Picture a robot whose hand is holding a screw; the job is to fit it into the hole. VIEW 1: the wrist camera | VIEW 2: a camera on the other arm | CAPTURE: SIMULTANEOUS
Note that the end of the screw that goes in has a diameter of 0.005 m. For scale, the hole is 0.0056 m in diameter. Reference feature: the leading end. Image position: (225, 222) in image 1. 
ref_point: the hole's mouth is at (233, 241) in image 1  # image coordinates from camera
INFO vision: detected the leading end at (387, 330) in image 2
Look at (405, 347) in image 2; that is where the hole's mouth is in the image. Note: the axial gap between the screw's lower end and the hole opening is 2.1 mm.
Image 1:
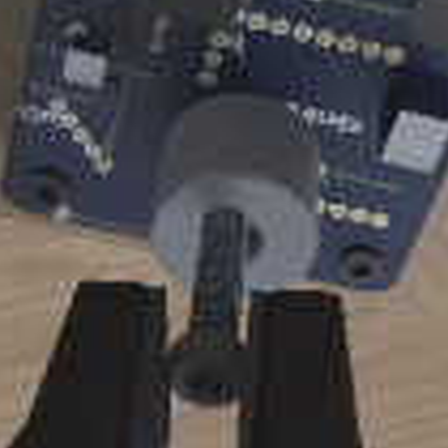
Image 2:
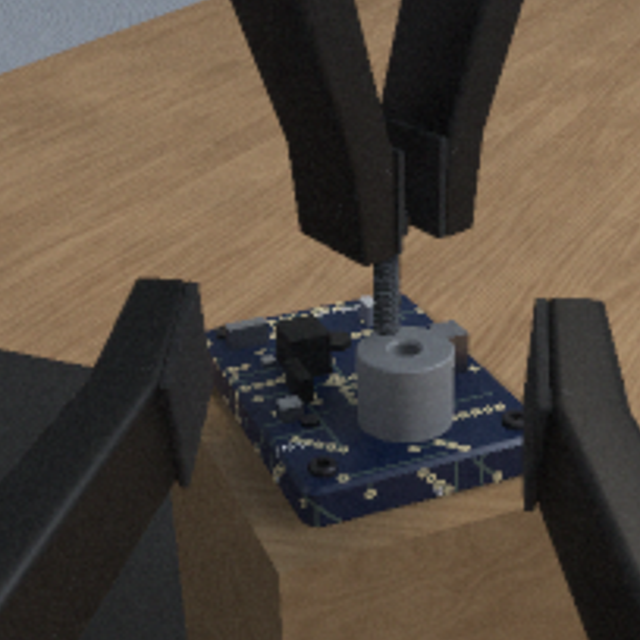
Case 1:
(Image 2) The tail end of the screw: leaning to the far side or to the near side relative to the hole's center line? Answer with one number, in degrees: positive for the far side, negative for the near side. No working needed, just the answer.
-2

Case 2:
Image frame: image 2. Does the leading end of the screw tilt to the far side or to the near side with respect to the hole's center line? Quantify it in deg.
far side, 2°

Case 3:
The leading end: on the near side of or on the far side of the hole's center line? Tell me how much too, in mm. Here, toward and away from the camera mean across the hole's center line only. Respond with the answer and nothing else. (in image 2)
far side, 2.9 mm

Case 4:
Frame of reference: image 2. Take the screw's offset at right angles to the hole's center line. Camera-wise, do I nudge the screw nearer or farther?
nearer

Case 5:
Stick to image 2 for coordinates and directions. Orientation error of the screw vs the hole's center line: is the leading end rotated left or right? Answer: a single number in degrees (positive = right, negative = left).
0
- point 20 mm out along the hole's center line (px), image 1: (222, 371)
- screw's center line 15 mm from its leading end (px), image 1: (214, 321)
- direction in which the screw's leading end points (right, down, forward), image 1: [0.13, -0.71, 0.70]
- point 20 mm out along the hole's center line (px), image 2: (404, 246)
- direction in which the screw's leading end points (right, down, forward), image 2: [0.04, 0.87, 0.49]
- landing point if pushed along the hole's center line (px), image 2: (387, 340)
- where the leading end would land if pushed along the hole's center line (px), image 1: (227, 210)

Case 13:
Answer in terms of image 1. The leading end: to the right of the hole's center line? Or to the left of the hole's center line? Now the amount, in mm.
left, 1.0 mm

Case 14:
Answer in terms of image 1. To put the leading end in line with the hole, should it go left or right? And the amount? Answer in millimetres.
right, 1.0 mm
